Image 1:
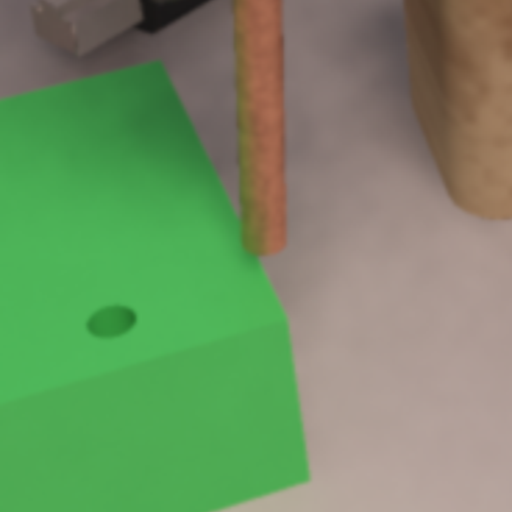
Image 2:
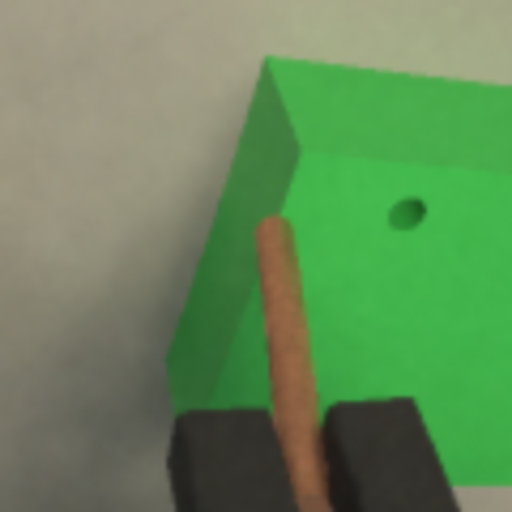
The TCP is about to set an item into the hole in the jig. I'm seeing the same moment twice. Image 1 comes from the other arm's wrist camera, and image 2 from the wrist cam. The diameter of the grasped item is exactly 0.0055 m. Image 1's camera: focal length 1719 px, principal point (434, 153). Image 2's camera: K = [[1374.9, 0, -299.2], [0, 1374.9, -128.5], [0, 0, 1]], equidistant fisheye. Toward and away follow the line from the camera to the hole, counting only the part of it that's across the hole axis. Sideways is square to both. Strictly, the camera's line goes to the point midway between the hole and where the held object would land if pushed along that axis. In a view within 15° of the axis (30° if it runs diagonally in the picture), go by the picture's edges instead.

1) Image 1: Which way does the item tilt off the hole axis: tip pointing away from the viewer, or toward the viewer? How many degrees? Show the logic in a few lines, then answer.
If it were straight, the item would be seen about 52° from end-on
It's seen about 54° from end-on
Its rear end leans 54 - 52 = 2° away from the viewer, so its tip points toward the viewer
Answer: toward, 2°

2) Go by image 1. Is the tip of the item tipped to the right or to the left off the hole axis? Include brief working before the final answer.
Tip at (264, 242)
30 mm back along its center line: (258, 24)
If it were straight, that would be at (233, 32)
The difference has a component of 26.4 px to the right
At about 9.01 px/mm, that's 26.4 / 9.01 = 2.9 mm
Its rear end leans asin(2.9 / 30) = 6° that way, so its tip points to the left
Answer: left

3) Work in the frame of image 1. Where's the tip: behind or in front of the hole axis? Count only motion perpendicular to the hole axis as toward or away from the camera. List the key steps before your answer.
Image 1: tip at (264, 242), hole at (111, 321)
Image 2: tip at (274, 232), hole at (407, 214)
Let g be the gap along the axis, d the offset away from image 1's camera, and s the offset to the right in image 1
s ≈ 19.4 mm
In image 1 it looks 5.1 mm out along the axis: 0.77 g + 0.64 d - 0.04 s = 5.1
In image 2 it looks -17.8 mm across the axis (right is positive): -0.73 d - 0.68 s = -17.8
Solving: g = 2.4 mm, d = 6.3 mm
Answer: behind
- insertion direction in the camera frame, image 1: [0.06, 0.81, 0.59]
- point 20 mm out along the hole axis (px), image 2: (445, 302)
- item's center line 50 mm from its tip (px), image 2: (304, 495)
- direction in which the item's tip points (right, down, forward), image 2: [0.27, -0.36, 0.89]
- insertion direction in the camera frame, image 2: [0.17, -0.36, 0.92]
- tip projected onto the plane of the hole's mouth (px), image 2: (271, 222)
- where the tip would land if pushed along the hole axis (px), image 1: (266, 257)

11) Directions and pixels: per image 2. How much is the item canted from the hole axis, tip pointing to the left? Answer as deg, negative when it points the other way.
-5

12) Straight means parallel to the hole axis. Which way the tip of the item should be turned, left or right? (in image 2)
It should be turned to the left.

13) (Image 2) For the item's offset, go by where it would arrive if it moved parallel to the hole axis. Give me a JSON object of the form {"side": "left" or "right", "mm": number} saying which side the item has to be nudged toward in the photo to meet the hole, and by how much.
{"side": "right", "mm": 18.5}
